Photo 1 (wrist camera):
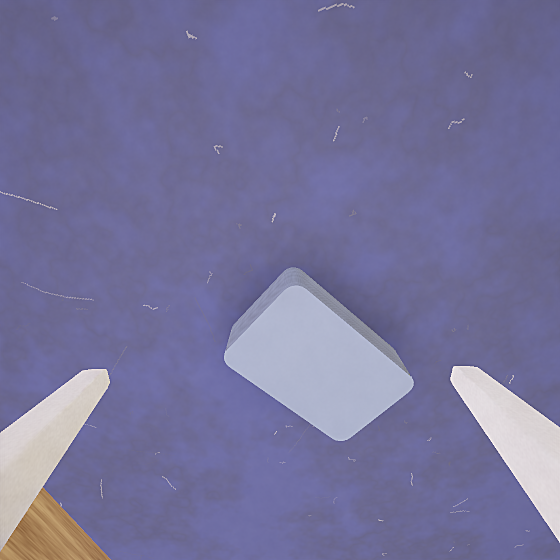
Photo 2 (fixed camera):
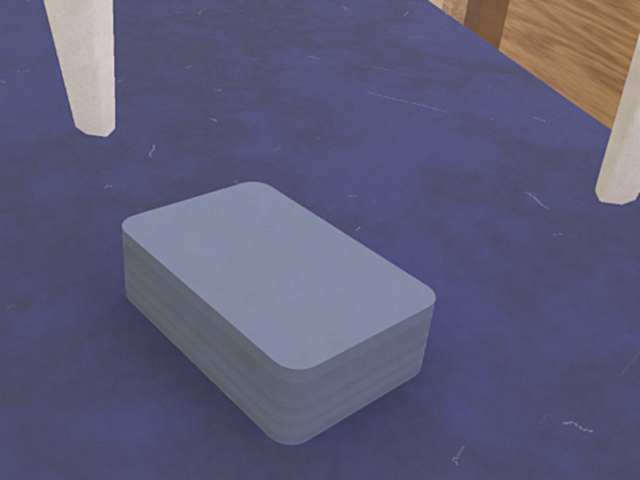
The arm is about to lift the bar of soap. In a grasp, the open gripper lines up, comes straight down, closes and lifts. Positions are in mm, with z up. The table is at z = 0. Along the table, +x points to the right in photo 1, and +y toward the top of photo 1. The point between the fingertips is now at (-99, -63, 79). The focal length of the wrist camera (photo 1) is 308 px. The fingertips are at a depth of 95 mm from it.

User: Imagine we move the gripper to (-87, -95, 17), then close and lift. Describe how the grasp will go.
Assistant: It's held firmly, and lifts cleanly.
